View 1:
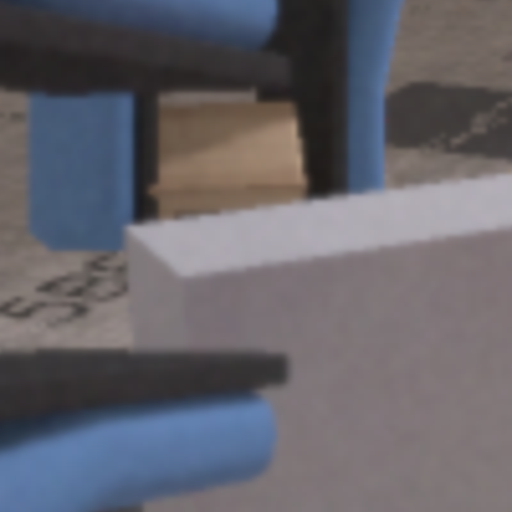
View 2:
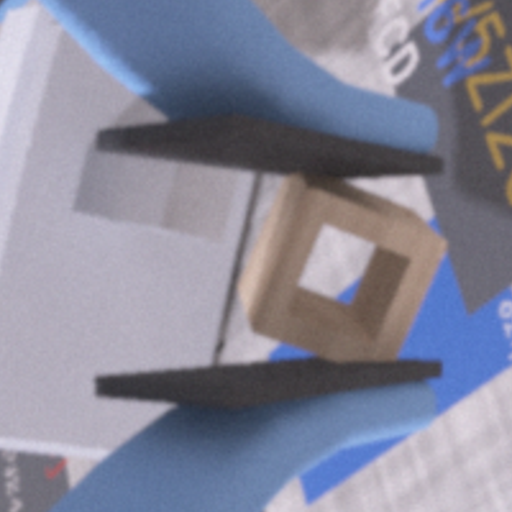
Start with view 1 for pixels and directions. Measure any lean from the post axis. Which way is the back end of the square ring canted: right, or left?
It's canted right.
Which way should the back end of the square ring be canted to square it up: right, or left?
It should be canted left.
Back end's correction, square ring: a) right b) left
b
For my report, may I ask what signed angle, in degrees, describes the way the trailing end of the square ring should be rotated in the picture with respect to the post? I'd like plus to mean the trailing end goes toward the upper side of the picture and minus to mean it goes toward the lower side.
-24.4°
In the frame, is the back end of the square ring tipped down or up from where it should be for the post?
up
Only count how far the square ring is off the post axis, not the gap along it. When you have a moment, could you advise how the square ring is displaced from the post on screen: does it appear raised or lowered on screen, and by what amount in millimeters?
Lowered, 4.3 mm
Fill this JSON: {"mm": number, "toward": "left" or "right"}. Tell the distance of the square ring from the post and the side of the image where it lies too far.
{"mm": 3.1, "toward": "right"}
